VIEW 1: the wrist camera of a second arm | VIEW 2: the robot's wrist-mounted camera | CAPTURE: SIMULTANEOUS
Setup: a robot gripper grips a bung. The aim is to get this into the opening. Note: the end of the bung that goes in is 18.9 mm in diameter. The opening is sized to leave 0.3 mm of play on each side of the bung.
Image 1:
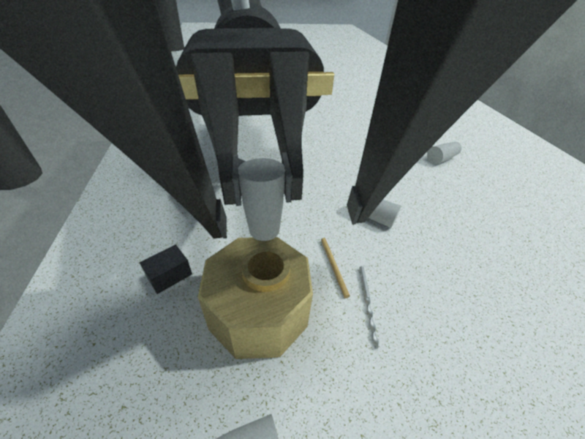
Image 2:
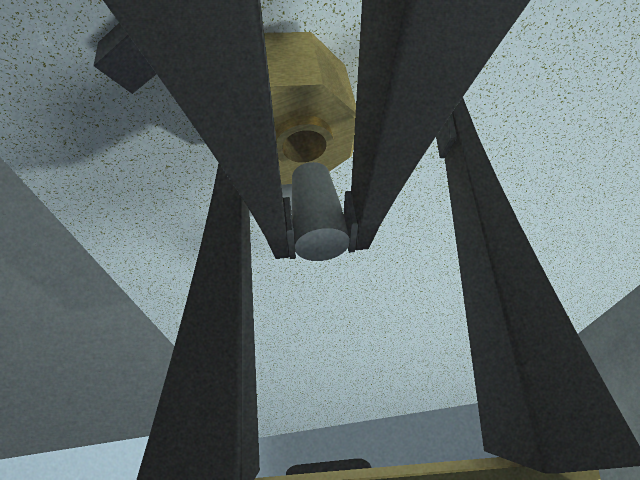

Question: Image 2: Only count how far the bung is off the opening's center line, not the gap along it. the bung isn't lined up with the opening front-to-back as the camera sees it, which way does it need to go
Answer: back, away from the camera
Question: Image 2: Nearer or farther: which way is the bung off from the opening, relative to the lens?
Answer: Nearer
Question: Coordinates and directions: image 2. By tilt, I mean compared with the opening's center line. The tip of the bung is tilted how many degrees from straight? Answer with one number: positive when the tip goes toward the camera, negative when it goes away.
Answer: -3°
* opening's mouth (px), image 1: (266, 265)
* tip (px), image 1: (264, 230)
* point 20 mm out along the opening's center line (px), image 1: (265, 239)
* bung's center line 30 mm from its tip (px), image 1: (262, 178)
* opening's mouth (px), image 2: (304, 147)
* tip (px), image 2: (310, 175)
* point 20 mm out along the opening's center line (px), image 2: (310, 182)
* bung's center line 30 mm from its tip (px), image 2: (320, 235)
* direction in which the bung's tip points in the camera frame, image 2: [-0.13, -0.80, 0.58]
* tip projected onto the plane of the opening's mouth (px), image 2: (304, 138)
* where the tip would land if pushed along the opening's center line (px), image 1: (265, 257)
